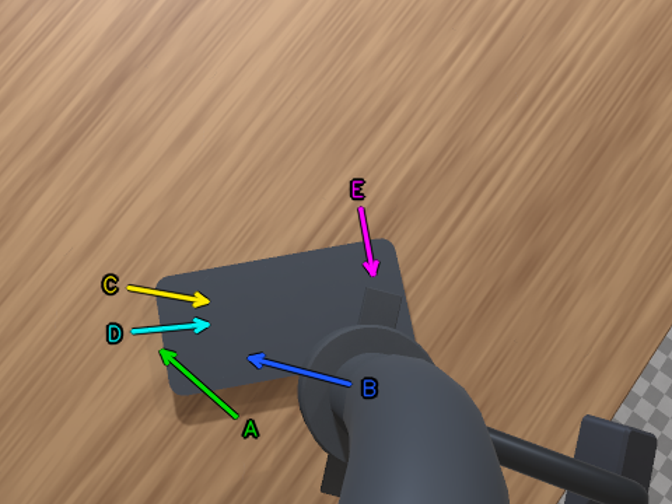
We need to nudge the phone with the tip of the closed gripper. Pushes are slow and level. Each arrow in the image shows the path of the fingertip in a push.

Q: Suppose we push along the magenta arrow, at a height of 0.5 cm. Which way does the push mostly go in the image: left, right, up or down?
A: down

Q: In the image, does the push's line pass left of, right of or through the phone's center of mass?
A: Right of it

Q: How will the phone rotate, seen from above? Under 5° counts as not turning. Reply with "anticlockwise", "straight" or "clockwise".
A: clockwise
